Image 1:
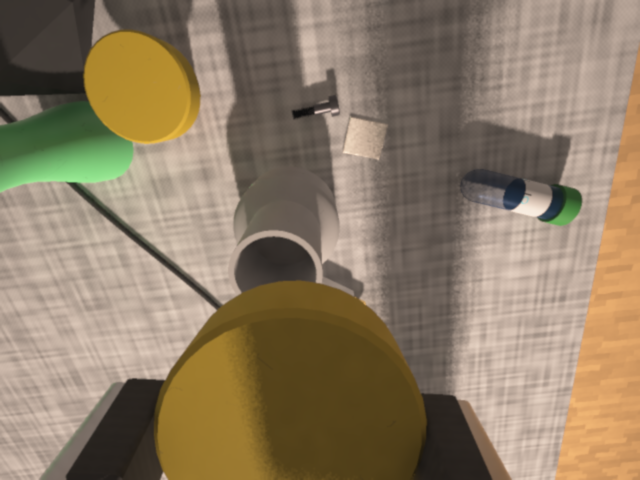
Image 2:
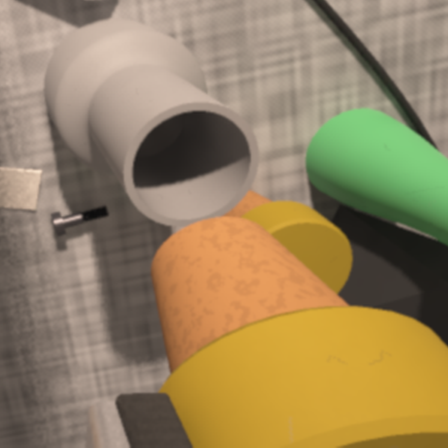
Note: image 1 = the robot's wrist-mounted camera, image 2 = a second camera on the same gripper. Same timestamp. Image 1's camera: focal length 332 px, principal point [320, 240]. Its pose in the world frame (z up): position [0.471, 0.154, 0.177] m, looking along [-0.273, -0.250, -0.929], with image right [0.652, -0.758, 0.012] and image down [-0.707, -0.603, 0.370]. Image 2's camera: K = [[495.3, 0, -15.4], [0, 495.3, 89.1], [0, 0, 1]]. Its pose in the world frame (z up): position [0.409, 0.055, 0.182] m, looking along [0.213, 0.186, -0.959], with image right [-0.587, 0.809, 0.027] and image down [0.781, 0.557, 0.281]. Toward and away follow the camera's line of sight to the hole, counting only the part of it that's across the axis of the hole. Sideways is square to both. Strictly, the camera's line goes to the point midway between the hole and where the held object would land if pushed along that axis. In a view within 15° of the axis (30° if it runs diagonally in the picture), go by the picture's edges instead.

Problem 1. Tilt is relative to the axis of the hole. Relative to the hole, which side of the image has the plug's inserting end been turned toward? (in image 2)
Right
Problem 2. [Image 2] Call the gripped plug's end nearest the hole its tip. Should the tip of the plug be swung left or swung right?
It should be swung left.
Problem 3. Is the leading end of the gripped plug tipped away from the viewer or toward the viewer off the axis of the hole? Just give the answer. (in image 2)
toward
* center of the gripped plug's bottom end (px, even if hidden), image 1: [300, 324]
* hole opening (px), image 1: [275, 274]
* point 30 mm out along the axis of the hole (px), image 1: [262, 326]
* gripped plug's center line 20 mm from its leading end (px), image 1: [296, 368]
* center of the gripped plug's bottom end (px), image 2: [211, 263]
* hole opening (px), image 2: [191, 166]
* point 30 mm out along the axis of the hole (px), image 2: [260, 236]
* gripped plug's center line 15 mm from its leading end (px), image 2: [254, 338]
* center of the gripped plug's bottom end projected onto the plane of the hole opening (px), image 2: [149, 180]
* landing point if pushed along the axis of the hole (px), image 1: [304, 267]
